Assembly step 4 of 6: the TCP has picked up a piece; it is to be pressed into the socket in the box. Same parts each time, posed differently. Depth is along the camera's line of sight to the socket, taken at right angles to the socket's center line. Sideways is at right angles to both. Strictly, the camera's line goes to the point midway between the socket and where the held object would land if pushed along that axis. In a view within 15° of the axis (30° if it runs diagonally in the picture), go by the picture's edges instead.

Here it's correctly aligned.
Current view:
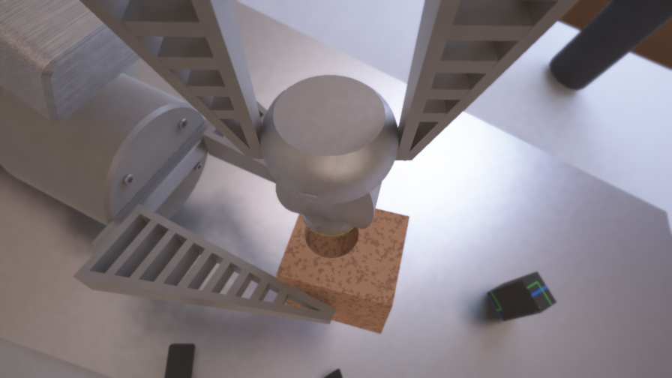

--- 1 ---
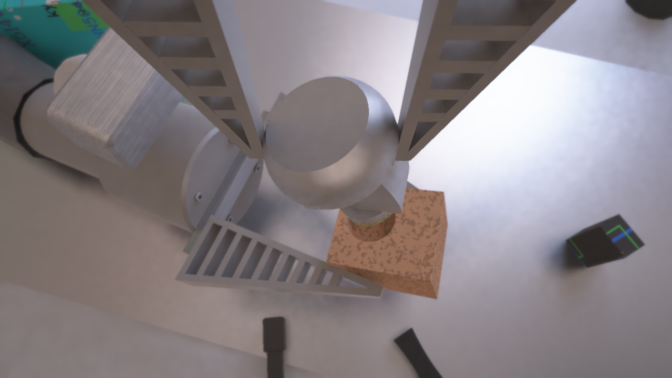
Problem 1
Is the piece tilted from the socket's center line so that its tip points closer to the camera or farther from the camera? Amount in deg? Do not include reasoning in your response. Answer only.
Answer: 2 degrees closer
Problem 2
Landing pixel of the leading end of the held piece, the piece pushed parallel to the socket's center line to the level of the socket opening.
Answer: x=385, y=224
